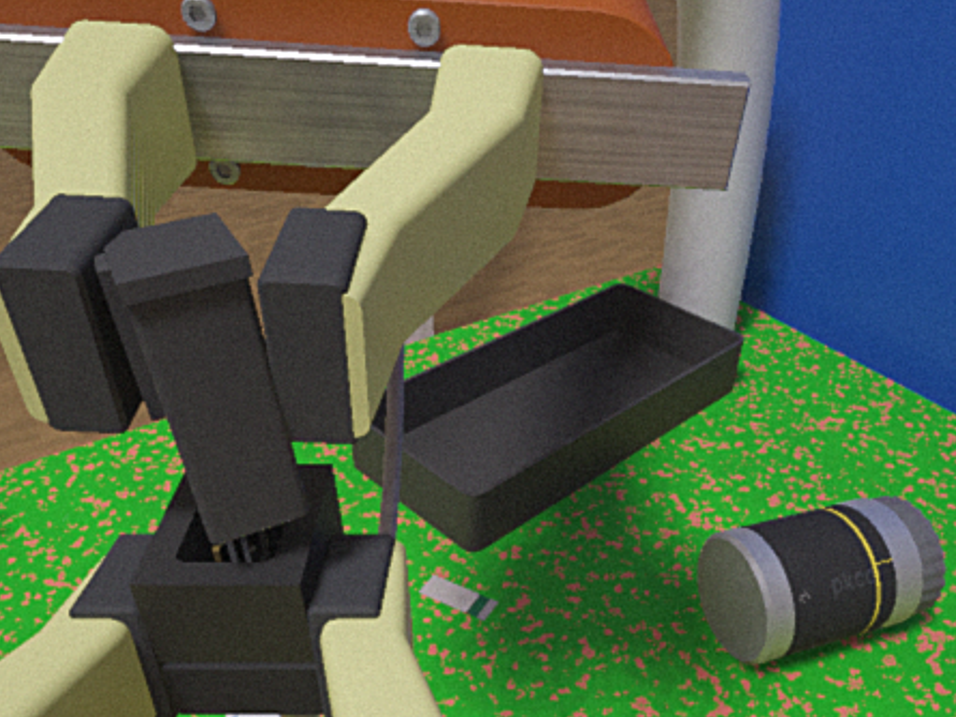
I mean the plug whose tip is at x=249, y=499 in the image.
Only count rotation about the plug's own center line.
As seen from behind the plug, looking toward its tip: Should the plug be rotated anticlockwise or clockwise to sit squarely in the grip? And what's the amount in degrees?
clockwise, 26 deg
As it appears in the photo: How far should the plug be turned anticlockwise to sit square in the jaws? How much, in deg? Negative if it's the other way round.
-26
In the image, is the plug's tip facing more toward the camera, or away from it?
away
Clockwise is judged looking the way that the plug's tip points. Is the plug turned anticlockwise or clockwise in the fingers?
anticlockwise
